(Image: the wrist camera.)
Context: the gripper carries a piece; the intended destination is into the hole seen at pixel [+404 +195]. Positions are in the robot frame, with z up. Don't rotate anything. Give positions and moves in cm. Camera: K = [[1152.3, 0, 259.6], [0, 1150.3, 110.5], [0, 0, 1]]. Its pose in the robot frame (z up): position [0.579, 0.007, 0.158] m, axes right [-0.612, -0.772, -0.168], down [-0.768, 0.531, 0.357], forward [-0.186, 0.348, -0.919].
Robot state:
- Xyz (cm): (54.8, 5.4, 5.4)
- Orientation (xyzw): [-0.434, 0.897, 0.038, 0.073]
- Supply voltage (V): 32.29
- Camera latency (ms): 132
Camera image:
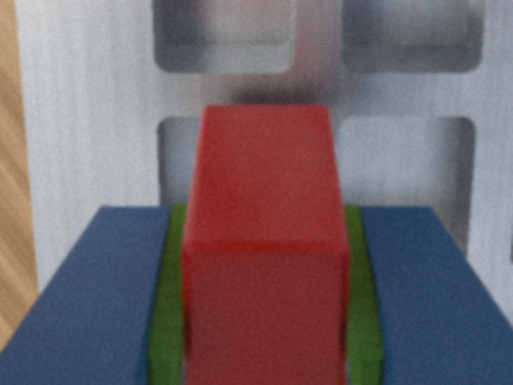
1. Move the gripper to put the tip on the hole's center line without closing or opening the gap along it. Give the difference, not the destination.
(-1.3, -1.0, -0.3)

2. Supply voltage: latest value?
32.29 V

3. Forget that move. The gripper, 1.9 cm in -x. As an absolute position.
(52.9, 5.4, 5.4)
